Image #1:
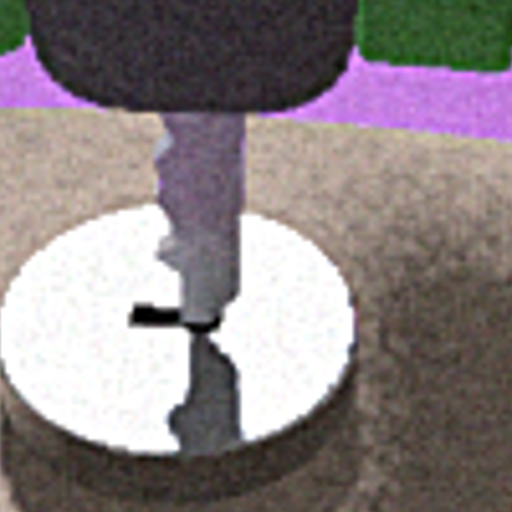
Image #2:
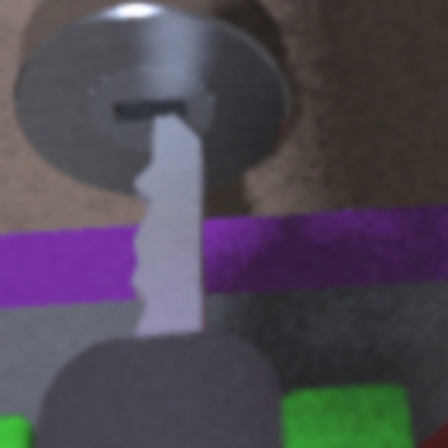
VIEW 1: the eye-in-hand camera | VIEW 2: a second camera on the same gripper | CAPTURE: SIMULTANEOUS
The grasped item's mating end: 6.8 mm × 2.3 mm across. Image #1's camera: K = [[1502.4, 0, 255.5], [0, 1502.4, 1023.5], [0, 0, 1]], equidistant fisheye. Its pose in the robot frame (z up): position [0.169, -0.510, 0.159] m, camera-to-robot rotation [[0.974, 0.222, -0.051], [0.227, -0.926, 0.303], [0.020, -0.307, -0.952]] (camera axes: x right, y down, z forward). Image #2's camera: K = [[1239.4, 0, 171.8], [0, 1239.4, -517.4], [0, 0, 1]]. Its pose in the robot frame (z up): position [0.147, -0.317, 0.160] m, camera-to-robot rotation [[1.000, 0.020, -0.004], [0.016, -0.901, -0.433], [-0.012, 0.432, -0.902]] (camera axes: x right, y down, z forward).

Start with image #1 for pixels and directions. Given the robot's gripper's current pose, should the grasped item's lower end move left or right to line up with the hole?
Left
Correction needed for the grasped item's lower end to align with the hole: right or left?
Left
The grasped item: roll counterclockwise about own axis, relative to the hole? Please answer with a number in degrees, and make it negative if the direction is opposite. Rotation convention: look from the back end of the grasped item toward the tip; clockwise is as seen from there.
2
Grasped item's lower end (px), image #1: (196, 313)
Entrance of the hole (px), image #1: (176, 318)
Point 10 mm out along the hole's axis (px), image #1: (173, 224)
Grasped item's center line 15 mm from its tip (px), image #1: (194, 165)
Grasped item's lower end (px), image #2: (167, 124)
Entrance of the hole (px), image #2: (150, 109)
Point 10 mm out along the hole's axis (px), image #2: (147, 204)
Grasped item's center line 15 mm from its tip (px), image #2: (165, 274)
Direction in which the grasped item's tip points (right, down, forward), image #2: [0.01, -0.43, 0.90]
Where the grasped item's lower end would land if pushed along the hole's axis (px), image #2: (167, 112)
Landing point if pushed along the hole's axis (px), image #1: (197, 324)
